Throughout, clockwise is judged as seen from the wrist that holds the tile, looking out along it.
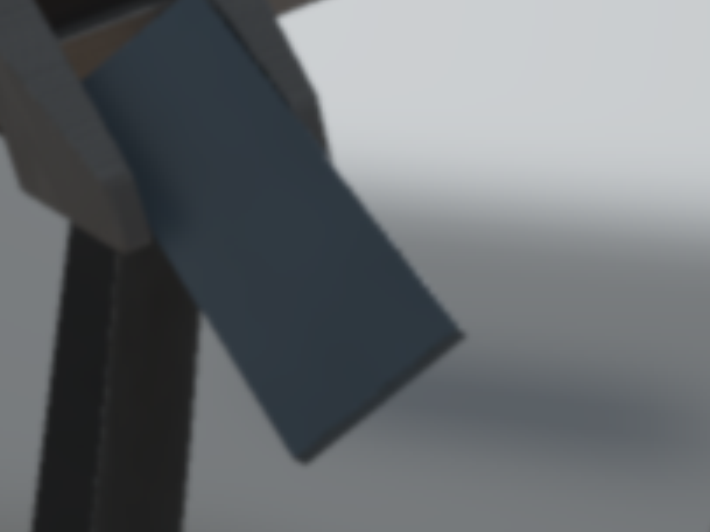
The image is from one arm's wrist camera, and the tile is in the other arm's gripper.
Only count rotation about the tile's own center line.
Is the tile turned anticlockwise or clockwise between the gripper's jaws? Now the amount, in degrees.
24° clockwise
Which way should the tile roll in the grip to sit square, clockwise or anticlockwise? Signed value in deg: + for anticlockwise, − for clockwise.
24
